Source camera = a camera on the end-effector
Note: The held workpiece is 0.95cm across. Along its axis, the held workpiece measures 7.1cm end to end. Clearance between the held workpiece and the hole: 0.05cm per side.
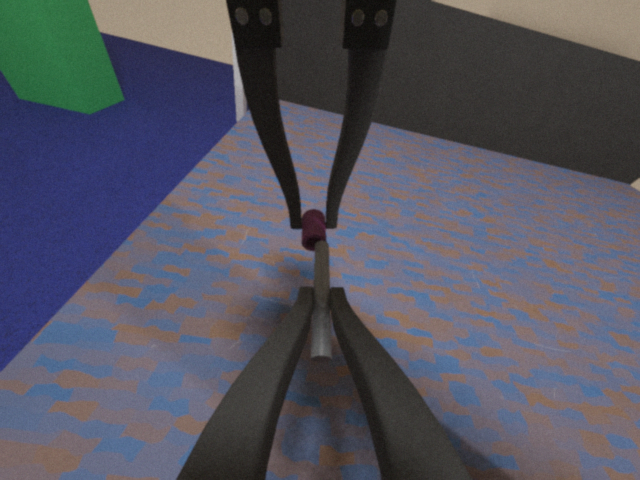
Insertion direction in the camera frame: [-0.03, -0.71, 0.70]

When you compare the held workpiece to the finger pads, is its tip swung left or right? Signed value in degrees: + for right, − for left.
0
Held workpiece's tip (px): (322, 245)
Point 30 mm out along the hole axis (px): (315, 280)
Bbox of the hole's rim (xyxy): [306, 237, 321, 248]

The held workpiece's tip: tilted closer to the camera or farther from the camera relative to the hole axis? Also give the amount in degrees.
0°

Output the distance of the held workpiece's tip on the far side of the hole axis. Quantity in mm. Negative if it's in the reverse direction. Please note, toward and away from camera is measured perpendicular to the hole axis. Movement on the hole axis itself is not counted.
1.2

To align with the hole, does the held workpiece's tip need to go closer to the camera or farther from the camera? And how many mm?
1.2 mm closer
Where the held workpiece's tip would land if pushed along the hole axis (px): (321, 244)

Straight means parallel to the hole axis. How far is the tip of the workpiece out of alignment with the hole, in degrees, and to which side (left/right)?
3 degrees, right

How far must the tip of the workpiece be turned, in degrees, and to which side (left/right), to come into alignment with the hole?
3 degrees, left
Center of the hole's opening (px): (314, 243)
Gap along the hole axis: 1.4 mm
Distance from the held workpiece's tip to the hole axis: 5.3 mm
